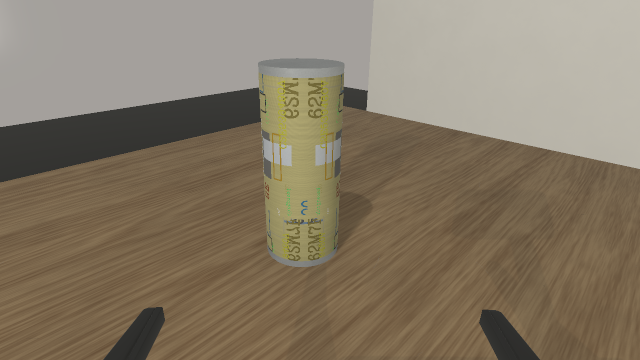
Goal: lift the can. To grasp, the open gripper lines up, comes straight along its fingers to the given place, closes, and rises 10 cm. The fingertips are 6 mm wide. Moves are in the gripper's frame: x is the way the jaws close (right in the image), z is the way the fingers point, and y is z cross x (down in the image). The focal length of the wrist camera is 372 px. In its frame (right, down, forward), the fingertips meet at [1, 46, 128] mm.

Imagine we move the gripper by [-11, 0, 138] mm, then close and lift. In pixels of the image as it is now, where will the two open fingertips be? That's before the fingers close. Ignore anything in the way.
[225, 164] and [384, 166]

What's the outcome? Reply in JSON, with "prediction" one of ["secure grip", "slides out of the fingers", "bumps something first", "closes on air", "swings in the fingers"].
{"prediction": "secure grip"}
